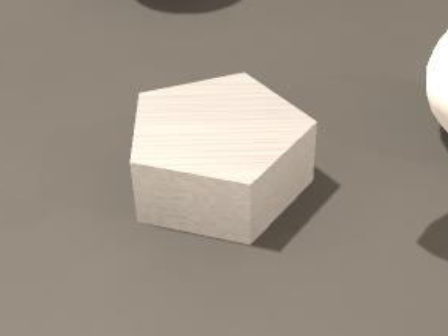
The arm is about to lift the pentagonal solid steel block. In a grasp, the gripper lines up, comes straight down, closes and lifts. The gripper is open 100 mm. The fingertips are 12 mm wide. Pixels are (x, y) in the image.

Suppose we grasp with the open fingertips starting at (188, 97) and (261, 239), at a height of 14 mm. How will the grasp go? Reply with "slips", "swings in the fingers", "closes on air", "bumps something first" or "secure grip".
secure grip
